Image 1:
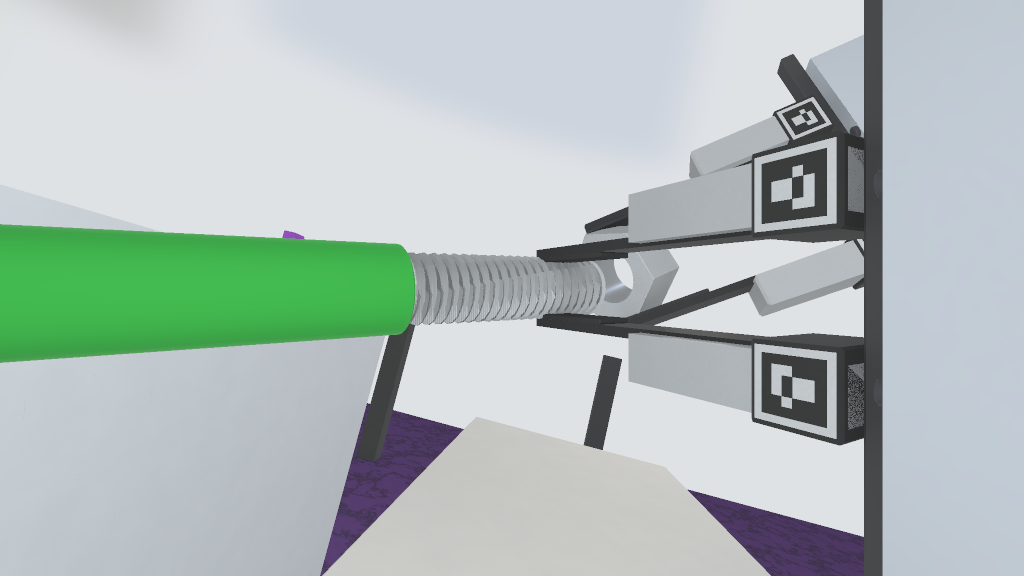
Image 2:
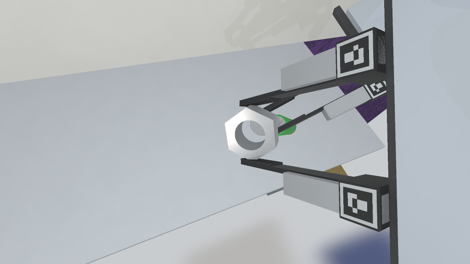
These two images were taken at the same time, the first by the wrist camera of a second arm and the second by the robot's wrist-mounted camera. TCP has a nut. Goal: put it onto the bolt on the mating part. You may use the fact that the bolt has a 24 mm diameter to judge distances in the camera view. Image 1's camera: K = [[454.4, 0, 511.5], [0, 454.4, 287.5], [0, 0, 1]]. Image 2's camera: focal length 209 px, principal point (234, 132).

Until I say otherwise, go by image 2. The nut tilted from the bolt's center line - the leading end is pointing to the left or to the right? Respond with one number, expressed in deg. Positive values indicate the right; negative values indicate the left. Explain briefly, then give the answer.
Leading end at (255, 128)
20 mm back along its center line: (249, 135)
If it were straight, that would be at (248, 128)
The difference has a component of 1.3 px to the right
At about 1.22 px/mm, that's 1.3 / 1.22 = 1.1 mm
Its rear end leans asin(1.1 / 20) = 3° that way, so its leading end points to the left
Answer: -3
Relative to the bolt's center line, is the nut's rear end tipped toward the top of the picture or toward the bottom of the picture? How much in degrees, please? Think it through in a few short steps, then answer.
Leading end at (255, 128)
20 mm back along its center line: (249, 135)
If it were straight, that would be at (248, 128)
The difference has a component of 6.7 px toward the bottom of the picture
At about 1.28 px/mm, that's 6.7 / 1.28 = 5.2 mm
Its rear end leans asin(5.2 / 20) = 15° that way, so its leading end points toward the top of the picture
Answer: down, 15°
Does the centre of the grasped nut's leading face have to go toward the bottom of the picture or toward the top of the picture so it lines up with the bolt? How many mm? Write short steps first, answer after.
Leading end at (255, 128), bolt at (261, 123)
Gap along the axis ≈ 17.6 mm
Pushed straight on, it lands at (260, 129)
Its miss has a component of 5.9 px toward the bottom of the picture
Scale that way ≈ 1.06 px/mm
Offset = 5.9 / 1.06 = 5.6 mm
Answer: up, 5.6 mm
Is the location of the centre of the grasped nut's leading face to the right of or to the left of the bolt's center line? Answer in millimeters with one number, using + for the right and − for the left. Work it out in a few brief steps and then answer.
Leading end at (255, 128), bolt at (261, 123)
Gap along the axis ≈ 17.6 mm
Pushed straight on, it lands at (260, 129)
Its miss has a component of 0.8 px to the left
Scale that way ≈ 1.03 px/mm
Offset = 0.8 / 1.03 = 0.8 mm
Answer: -0.8
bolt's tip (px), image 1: (586, 287)
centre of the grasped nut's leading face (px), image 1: (609, 276)
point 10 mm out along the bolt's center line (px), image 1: (603, 287)
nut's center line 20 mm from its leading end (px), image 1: (635, 266)
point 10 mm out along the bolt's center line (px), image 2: (258, 122)
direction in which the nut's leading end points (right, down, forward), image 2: [0.31, -0.27, 0.91]
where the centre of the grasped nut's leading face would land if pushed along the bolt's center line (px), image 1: (580, 276)
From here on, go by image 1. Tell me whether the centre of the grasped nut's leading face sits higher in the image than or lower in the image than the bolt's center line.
higher
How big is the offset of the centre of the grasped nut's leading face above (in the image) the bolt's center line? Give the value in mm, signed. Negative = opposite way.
4.5
